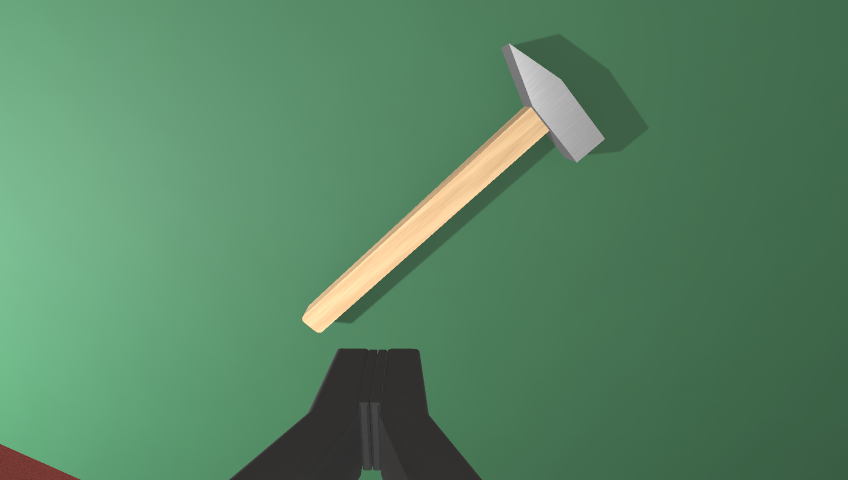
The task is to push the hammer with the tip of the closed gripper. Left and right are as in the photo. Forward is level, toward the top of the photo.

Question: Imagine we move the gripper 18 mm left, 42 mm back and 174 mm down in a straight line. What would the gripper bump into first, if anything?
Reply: The hammer
